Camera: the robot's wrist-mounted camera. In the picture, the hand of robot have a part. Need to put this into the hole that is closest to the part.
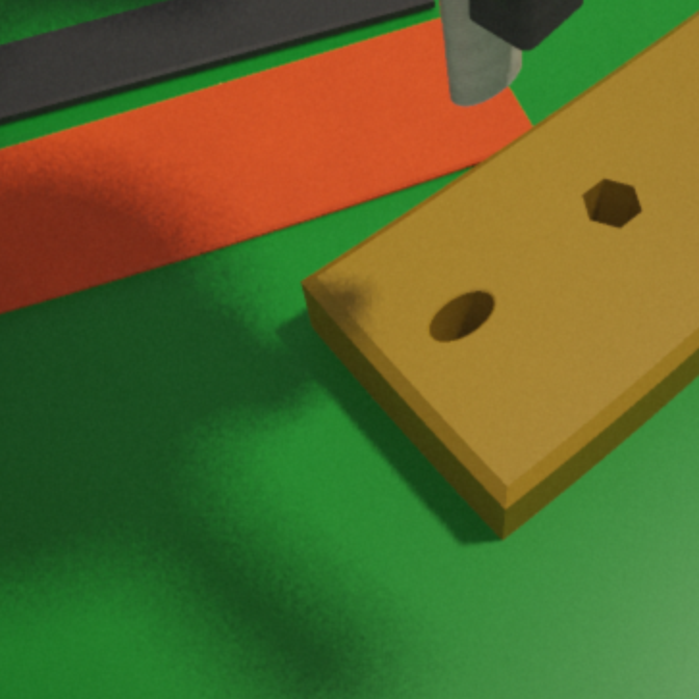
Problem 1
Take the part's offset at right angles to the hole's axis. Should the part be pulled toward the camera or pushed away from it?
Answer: pulled
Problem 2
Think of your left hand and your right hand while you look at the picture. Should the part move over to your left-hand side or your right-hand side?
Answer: It should move over to the left-hand side.
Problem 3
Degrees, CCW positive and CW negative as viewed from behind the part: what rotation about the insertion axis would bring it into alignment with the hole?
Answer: -9°
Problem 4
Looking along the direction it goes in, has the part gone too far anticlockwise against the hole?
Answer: Yes
